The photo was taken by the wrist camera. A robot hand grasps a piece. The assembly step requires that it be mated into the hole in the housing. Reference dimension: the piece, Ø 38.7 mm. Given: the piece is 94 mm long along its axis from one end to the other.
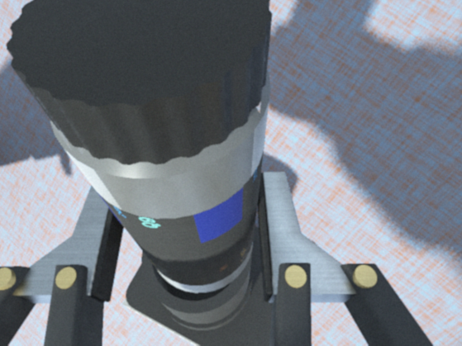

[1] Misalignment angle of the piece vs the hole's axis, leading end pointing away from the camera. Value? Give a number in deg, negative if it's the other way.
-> 0

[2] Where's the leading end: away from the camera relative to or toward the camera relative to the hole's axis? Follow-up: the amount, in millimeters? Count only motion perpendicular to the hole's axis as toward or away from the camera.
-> toward, 8.5 mm

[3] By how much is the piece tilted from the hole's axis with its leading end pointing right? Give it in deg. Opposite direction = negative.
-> 0

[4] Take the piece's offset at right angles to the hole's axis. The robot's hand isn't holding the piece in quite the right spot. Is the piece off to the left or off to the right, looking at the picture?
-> It's off to the right.

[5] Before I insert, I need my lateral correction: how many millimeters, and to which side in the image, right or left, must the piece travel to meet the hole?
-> 3.9 mm, left
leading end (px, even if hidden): (202, 239)
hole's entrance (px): (196, 252)
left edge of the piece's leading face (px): (158, 254)
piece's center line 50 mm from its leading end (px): (184, 172)
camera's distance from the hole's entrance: 16.6 cm
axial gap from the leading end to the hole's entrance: 37.5 mm
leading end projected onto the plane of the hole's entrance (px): (209, 266)
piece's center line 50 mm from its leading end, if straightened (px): (184, 172)
